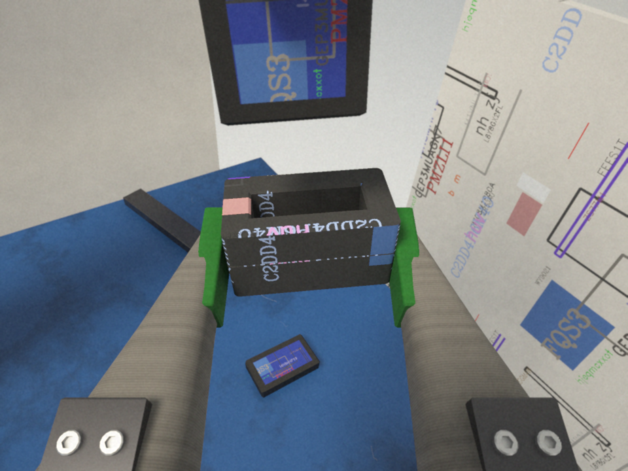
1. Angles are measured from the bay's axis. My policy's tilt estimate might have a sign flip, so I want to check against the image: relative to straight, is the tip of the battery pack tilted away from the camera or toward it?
The tip is tilted toward the camera.

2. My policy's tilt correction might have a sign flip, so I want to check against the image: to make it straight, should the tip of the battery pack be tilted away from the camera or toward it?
The tip should be tilted away from the camera.

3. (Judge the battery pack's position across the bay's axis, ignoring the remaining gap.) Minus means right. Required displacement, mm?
-3 mm

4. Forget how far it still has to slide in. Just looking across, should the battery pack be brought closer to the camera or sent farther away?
farther away
